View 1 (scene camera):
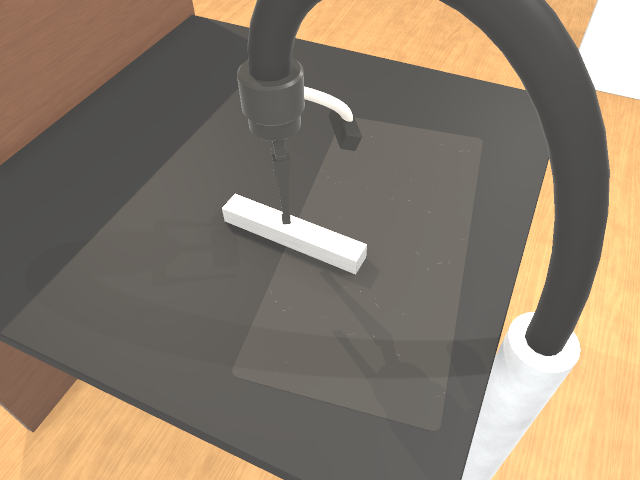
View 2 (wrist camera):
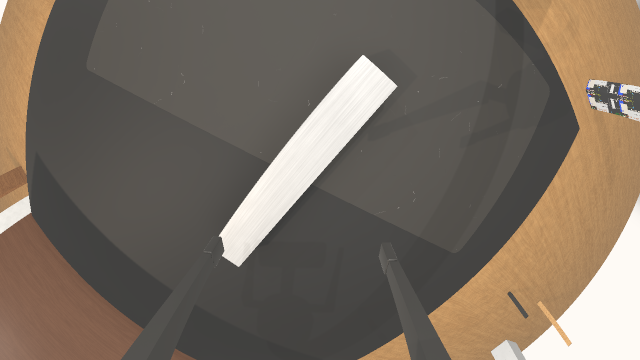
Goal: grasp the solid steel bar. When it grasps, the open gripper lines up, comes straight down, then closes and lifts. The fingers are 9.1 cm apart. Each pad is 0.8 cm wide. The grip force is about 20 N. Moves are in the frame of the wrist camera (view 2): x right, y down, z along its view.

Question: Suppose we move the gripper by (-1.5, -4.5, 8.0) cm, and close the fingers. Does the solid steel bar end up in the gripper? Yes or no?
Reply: No

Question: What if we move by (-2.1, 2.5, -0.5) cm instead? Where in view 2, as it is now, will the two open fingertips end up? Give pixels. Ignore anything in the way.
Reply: (194, 280) and (342, 293)

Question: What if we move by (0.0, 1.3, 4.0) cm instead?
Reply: (245, 246) and (365, 250)

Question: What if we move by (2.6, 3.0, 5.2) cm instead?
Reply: (282, 263) and (393, 263)

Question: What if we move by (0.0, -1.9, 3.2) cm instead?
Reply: (239, 206) and (369, 210)

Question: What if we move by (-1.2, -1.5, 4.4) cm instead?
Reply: (230, 209) and (350, 214)

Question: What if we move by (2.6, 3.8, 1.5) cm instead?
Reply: (274, 293) and (407, 291)

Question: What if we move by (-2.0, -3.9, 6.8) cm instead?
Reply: (231, 178) and (336, 180)

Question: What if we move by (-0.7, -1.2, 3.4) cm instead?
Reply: (231, 214) and (358, 219)
